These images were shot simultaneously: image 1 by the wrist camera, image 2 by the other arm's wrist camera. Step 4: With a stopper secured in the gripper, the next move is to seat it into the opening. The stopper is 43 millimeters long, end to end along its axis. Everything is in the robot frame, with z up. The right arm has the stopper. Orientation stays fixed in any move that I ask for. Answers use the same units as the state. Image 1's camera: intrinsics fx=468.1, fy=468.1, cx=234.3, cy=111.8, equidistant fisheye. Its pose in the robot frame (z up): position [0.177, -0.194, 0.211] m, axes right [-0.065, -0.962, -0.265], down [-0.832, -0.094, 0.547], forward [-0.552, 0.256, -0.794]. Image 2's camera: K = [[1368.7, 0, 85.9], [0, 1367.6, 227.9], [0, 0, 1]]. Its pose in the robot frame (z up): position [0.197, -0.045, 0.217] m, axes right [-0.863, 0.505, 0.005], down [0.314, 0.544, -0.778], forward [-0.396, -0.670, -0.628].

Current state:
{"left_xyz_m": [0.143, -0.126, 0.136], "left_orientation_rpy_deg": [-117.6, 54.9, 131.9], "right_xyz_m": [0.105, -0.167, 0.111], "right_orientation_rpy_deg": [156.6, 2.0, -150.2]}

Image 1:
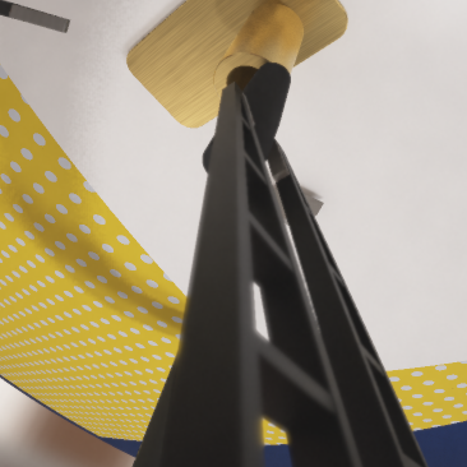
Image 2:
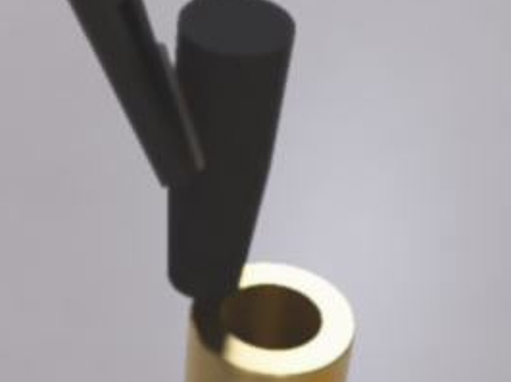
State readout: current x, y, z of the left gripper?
[0.143, -0.126, 0.136]
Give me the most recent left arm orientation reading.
[-117.6, 54.9, 131.9]
